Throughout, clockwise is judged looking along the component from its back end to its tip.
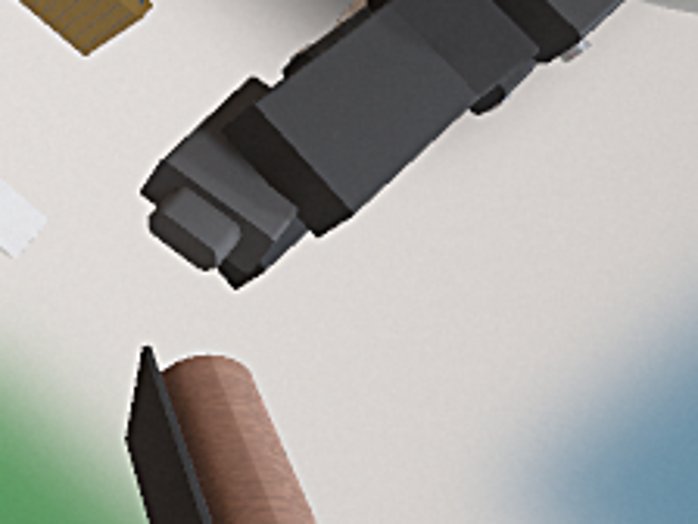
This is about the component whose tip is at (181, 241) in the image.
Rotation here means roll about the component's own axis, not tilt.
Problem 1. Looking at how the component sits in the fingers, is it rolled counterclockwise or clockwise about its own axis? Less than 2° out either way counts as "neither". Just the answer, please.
Clockwise

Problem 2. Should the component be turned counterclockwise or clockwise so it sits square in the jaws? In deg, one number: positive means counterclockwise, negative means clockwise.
13
